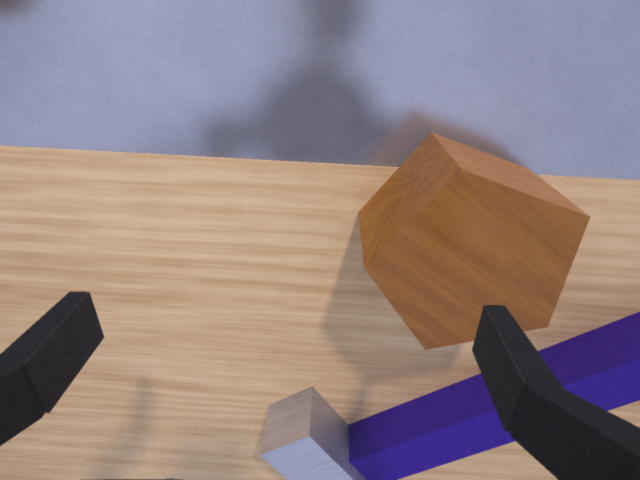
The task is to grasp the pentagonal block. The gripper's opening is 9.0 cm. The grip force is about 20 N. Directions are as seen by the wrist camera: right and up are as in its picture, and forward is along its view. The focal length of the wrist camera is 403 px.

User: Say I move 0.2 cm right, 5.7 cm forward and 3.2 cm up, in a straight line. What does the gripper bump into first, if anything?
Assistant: The pentagonal block

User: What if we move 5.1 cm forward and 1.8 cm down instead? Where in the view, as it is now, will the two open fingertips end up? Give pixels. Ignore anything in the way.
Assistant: (174, 337) and (422, 346)
